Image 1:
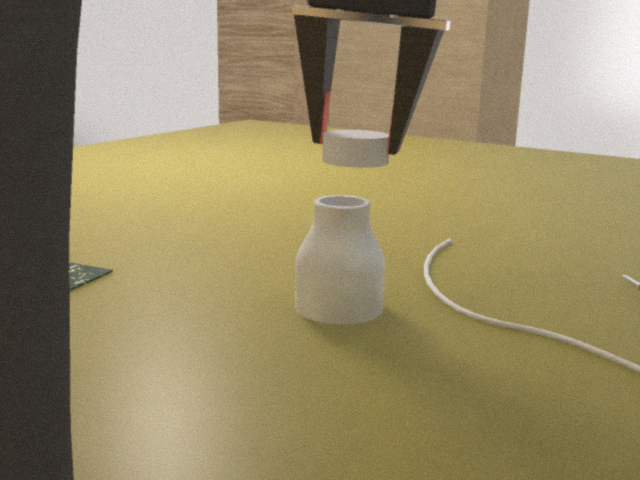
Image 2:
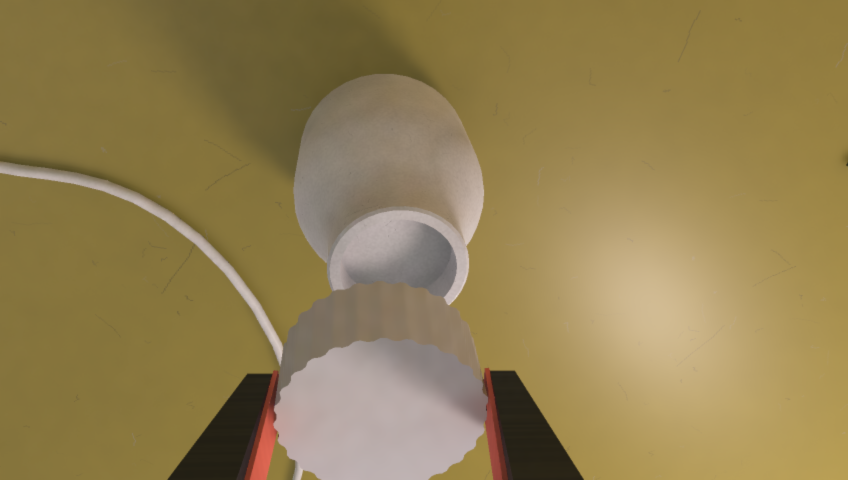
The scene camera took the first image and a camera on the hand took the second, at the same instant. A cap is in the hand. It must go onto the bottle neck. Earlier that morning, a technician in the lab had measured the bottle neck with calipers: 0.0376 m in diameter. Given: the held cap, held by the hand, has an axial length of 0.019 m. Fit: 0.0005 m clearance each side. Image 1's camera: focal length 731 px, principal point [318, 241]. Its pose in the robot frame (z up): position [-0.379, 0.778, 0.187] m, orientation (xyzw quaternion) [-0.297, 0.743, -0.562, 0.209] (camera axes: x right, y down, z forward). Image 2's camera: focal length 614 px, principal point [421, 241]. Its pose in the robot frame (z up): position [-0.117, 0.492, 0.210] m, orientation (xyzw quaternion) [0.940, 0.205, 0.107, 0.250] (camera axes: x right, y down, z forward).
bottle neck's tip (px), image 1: [342, 201]
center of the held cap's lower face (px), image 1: [355, 161]
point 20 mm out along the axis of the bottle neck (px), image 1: [343, 171]
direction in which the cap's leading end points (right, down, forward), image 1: [-0.03, 0.96, 0.27]
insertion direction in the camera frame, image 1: [-0.02, 0.96, 0.28]
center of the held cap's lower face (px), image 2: [379, 359]
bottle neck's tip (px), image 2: [398, 270]
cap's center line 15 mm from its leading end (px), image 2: [382, 407]
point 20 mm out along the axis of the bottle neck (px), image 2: [404, 318]
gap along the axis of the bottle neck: 25.9 mm
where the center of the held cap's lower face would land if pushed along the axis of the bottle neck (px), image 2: [375, 293]
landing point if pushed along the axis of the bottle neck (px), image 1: [353, 199]
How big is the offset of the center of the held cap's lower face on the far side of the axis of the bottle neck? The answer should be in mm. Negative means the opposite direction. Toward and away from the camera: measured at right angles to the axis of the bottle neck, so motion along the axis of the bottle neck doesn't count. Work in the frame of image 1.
5.2
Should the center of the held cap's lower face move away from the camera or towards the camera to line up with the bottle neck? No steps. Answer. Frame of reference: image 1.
towards
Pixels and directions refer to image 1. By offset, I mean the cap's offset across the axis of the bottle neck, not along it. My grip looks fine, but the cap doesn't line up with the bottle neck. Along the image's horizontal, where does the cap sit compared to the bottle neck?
To the right of it.
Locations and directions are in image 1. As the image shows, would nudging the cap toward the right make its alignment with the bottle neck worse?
Yes
